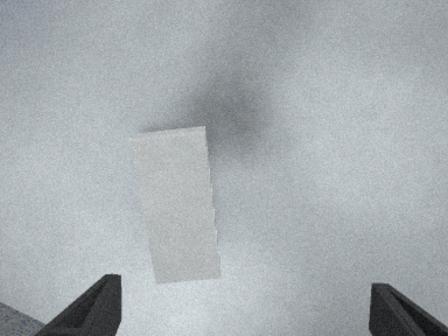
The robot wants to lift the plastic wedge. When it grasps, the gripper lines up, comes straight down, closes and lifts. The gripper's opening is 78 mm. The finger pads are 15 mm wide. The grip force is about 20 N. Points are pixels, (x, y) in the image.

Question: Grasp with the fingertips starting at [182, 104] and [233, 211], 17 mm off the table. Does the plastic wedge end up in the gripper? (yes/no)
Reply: no
